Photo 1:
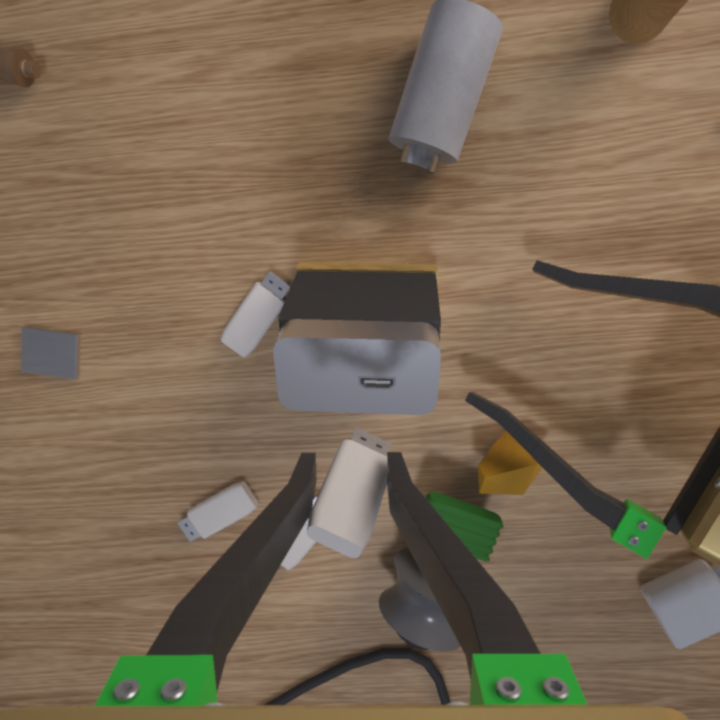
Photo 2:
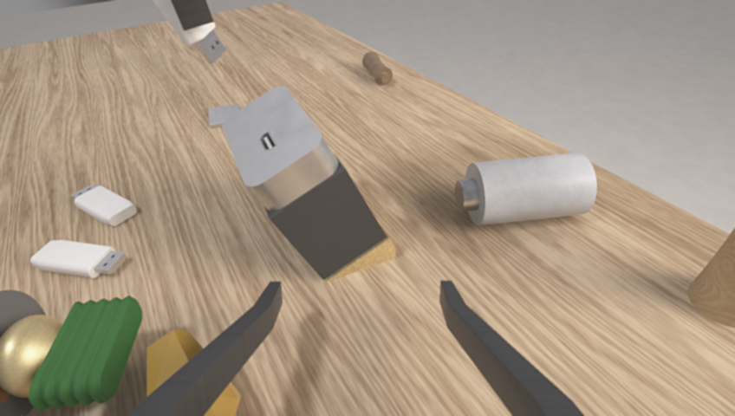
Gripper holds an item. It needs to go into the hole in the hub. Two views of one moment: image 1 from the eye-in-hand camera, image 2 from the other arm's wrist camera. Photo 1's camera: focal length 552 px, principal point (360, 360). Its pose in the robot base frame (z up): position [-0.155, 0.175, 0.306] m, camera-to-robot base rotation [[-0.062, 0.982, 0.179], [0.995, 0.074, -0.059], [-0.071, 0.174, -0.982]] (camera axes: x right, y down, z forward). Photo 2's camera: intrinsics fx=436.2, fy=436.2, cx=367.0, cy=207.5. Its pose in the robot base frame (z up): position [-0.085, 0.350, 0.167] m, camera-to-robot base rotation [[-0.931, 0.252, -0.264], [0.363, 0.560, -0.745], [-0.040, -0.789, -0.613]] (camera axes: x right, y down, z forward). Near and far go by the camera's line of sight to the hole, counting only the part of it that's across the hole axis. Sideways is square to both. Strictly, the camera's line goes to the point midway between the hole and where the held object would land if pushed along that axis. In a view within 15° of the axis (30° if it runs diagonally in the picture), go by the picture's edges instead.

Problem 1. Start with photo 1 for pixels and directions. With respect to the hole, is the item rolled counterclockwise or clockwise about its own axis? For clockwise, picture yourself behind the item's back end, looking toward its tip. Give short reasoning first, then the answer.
Across its tip, its midline runs from (354, 431) to (389, 447)
Matched to the hole, that would run from (353, 436) to (390, 442)
So it's rolled about 21° clockwise
So: clockwise
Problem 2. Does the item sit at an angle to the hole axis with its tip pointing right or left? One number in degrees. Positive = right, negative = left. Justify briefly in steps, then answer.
Tip at (371, 439)
30 mm back along its center line: (349, 498)
If it were straight, that would be at (366, 500)
The difference has a component of 17.0 px left
At about 3.1 px/mm, that's 17.0 / 3.1 = 5.5 mm
Its back end leans asin(5.5 / 30) = 11° that way, so its tip points right
So: +11
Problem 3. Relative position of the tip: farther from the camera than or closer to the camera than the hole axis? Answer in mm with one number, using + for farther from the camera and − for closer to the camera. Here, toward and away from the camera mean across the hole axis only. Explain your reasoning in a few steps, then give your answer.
Photo 1: tip at (371, 439), hole at (377, 383)
Photo 2: tip at (217, 57), hole at (267, 141)
Let g be the gap along the axis, d the offset away from photo 1's camera, and s the offset to the right in photo 1
s ≈ -0.2 mm
In photo 1 it looks 20.6 mm out along the axis: 0.57 g + 0.82 d = 20.6
In photo 2 it looks 36.6 mm out along the axis: 0.88 g + 0.06 d - 0.47 s = 36.6
Solving: g = 41.7 mm, d = -3.9 mm
So: -3.9
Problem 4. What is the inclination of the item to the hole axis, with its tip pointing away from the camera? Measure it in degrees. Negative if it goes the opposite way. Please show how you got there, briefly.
If it were straight, the item would be seen about 41° from end-on
It's seen about 43° from end-on
Its back end leans 43 - 41 = 2° farther from the camera, so its tip points closer to the camera
So: -2
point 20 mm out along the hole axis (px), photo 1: (374, 411)
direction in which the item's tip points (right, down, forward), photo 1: [0.25, -0.52, 0.81]
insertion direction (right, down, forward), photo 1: [0.07, -0.53, 0.84]
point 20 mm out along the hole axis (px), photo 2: (241, 107)
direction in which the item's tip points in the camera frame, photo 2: [0.45, 0.71, 0.53]
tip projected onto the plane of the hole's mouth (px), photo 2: (274, 136)
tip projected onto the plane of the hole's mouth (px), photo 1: (377, 375)
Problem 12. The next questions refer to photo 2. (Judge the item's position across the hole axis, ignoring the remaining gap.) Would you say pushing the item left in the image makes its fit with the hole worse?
No
